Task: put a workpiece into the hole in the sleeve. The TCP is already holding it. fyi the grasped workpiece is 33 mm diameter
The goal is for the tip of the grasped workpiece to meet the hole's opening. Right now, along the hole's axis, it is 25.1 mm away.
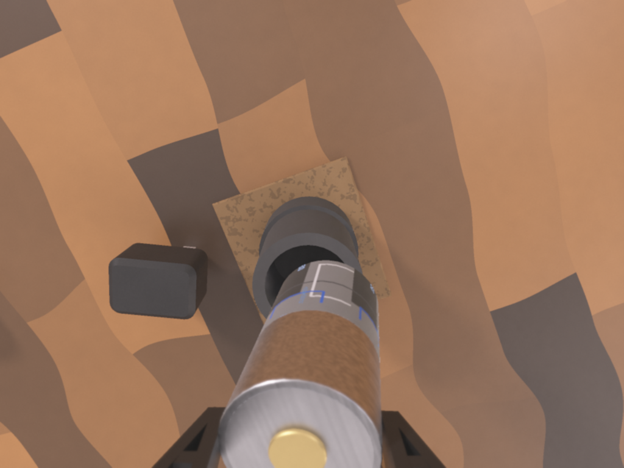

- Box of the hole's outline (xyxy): [264, 245, 351, 325]
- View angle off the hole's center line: 23°
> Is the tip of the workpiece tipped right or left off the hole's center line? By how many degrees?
8° right
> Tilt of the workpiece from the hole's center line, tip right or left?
Right
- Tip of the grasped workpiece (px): (327, 306)
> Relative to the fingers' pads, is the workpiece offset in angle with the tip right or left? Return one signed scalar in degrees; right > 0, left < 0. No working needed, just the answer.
7
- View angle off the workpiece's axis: 28°
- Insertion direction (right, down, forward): [0.00, -0.28, 0.96]
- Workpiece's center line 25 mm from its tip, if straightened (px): (330, 346)
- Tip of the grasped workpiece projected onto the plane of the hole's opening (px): (325, 278)
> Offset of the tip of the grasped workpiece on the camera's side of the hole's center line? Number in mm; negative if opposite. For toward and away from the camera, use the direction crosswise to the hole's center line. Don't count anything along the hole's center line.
3
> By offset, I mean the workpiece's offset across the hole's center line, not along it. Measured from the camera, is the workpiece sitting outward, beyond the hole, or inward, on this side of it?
Inward
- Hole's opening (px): (308, 286)
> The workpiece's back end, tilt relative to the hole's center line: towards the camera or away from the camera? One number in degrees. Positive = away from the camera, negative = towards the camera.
2
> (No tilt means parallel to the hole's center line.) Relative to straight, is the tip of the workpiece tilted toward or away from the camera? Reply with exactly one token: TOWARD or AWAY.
TOWARD
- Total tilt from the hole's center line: 8°
